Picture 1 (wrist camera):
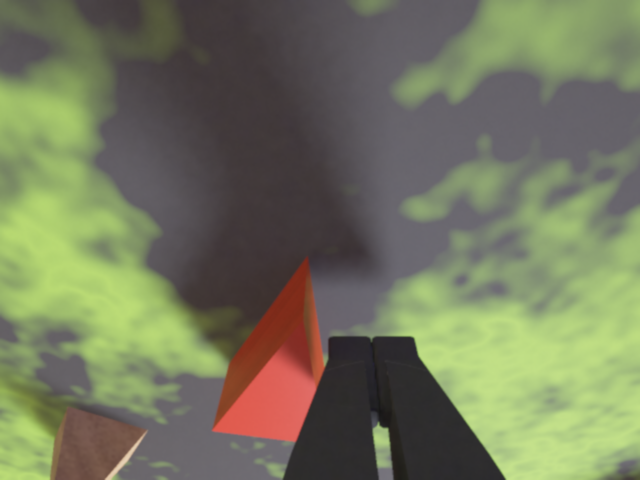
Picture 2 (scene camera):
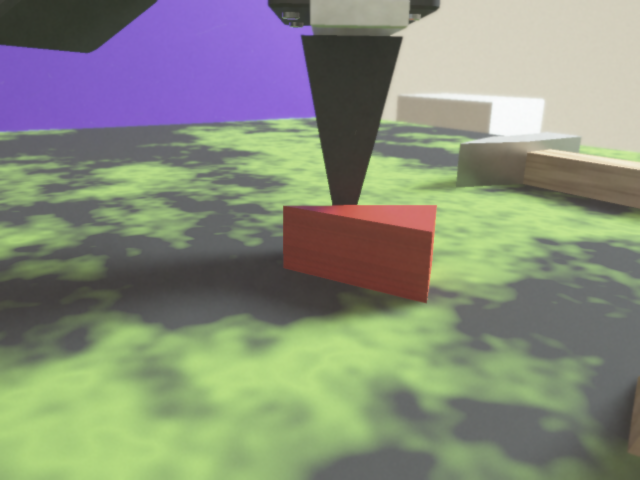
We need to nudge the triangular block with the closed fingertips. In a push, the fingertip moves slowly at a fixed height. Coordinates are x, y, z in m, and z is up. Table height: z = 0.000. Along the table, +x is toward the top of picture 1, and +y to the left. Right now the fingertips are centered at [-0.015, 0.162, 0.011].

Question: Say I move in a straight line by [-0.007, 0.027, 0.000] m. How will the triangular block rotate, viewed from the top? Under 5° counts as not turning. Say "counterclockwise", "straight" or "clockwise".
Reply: counterclockwise

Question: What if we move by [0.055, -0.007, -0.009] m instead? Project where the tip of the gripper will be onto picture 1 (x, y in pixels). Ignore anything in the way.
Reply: [423, 112]
